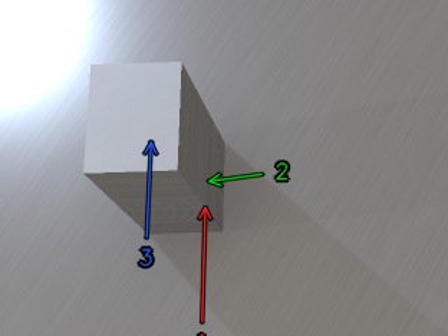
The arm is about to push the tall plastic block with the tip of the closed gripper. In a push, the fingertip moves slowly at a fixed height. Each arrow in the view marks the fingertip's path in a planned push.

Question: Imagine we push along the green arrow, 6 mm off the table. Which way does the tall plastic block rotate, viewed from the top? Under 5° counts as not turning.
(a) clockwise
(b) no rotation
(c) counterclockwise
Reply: b
